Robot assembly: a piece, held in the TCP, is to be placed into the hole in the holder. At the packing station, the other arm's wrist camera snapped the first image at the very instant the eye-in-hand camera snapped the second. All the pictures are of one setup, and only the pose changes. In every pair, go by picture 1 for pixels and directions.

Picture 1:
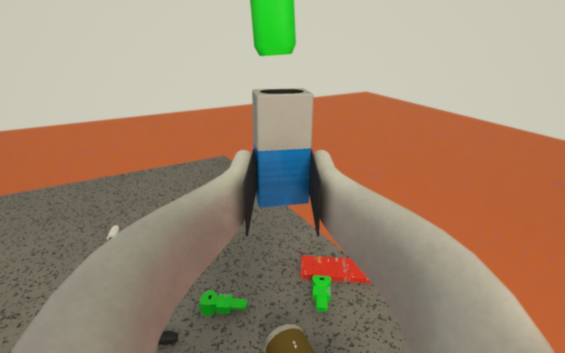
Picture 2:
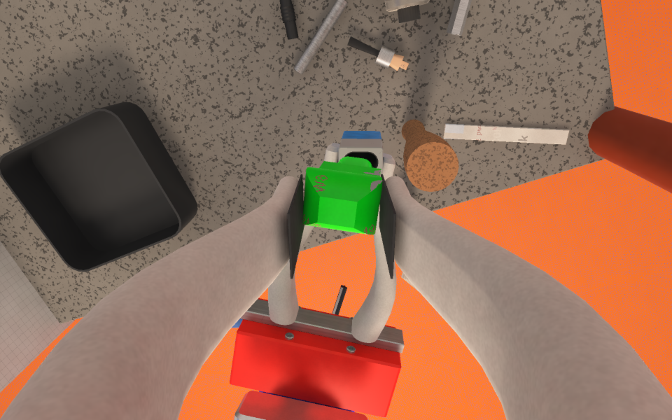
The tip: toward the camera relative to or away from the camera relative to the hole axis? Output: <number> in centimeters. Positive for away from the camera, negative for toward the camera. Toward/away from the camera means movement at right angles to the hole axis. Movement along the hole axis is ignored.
0.1
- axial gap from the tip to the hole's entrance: 1.2 cm

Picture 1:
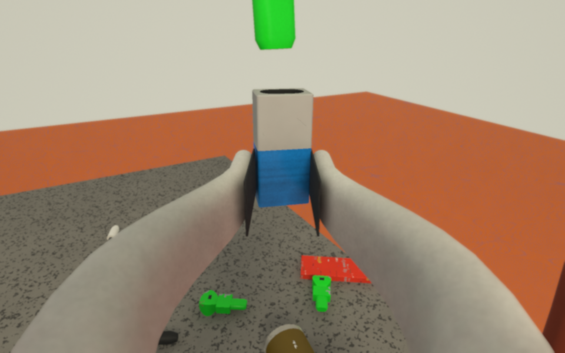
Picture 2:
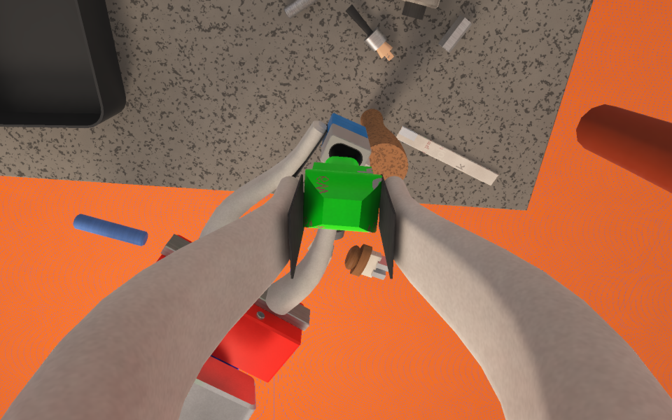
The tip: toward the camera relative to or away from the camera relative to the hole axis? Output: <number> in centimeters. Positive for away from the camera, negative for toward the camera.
0.0
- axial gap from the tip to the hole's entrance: 1.4 cm

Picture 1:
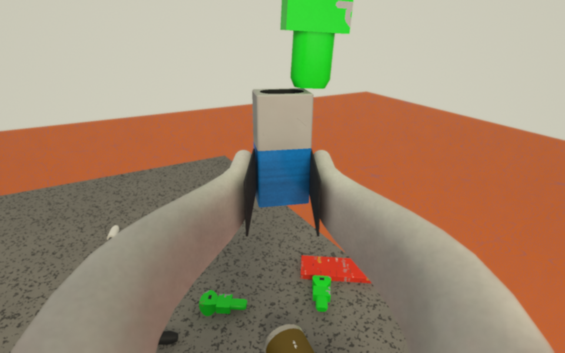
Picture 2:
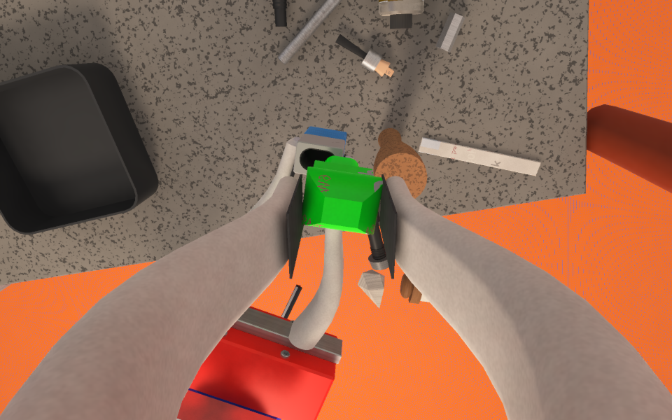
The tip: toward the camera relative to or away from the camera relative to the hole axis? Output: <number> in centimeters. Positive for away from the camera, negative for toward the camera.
0.2
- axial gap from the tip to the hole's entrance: 0.1 cm

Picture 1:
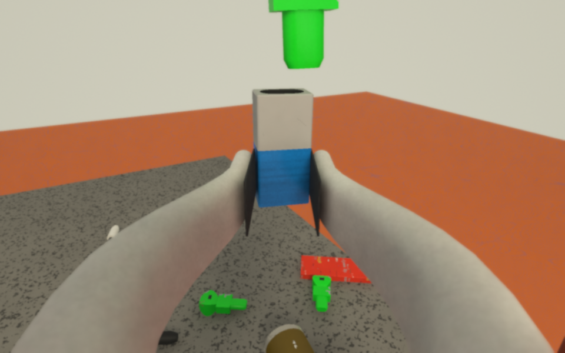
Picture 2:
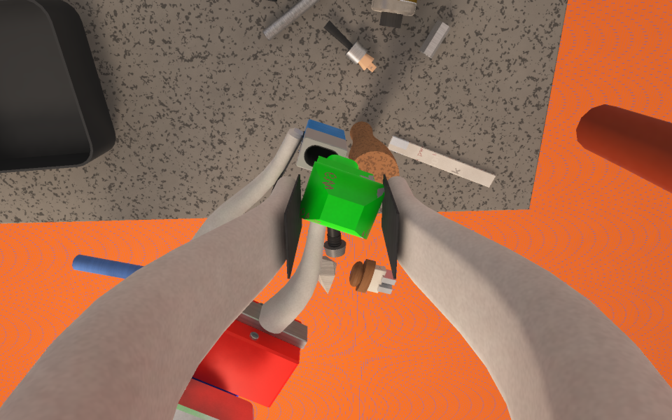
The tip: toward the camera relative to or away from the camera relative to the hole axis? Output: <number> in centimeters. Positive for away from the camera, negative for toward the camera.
0.4
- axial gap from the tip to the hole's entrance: 0.7 cm
